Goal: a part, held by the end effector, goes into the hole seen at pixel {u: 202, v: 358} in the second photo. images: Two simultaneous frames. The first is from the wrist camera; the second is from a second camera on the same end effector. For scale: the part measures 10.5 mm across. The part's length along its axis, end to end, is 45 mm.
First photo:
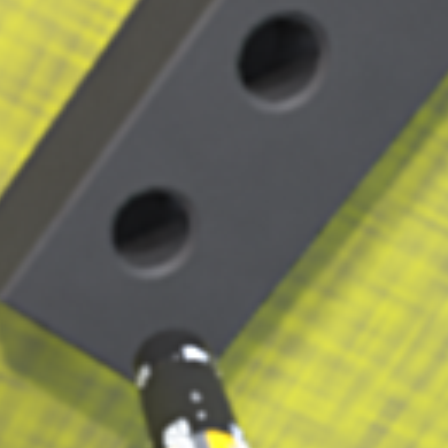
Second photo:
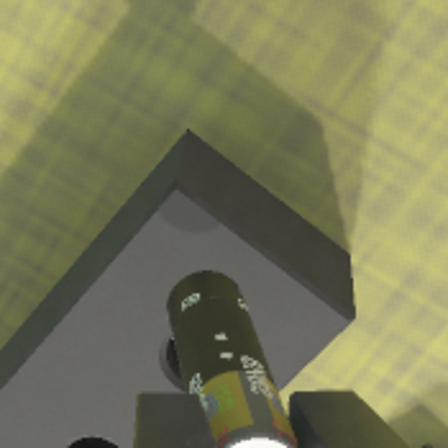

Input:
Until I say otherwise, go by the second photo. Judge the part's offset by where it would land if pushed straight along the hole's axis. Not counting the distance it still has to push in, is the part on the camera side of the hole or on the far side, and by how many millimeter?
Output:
On the camera side, 14 mm.

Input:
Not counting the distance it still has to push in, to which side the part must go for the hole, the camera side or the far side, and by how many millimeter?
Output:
To the far side, 14 mm.

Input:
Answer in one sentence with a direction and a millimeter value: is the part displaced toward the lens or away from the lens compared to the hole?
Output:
It is displaced 14 mm toward the lens.

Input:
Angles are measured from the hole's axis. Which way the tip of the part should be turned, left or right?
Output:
It should be turned to the right.

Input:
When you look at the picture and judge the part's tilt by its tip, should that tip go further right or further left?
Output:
The tip should go further right.

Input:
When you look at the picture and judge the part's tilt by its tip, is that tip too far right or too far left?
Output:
The tip is too far left.
